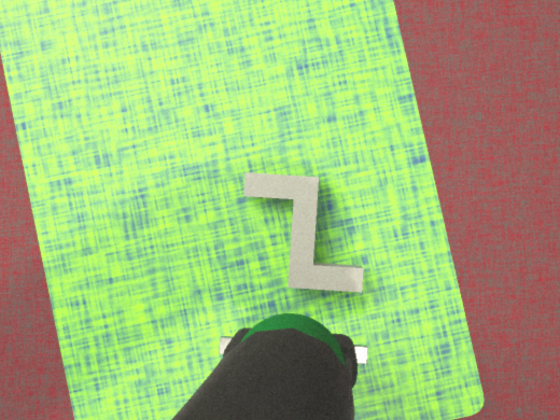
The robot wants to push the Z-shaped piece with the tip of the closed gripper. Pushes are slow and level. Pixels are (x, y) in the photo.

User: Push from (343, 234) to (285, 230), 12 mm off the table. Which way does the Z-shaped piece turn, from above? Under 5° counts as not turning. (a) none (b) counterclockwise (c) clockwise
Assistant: a
